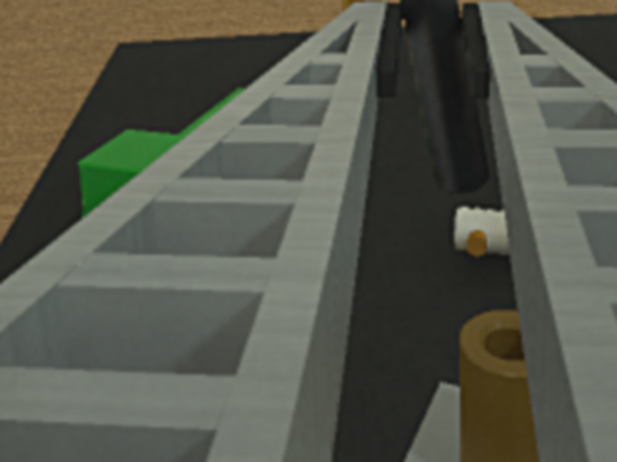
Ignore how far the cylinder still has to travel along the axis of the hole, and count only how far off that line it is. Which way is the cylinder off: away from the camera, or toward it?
toward
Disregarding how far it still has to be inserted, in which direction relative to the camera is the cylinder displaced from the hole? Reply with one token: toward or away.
toward
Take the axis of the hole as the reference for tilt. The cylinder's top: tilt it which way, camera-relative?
Away from the camera.
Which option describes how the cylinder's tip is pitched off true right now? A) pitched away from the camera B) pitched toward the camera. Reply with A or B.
A
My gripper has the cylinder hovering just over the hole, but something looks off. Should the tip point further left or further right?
Further left.
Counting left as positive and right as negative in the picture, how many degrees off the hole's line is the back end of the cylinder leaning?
9°
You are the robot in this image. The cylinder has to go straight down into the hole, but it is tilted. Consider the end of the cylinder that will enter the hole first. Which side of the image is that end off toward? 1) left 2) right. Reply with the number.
2
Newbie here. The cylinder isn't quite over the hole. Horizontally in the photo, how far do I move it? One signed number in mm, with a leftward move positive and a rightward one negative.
-7.8 mm
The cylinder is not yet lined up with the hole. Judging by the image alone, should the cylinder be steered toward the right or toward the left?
Toward the right
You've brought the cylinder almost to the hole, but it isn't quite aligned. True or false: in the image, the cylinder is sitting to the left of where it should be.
True
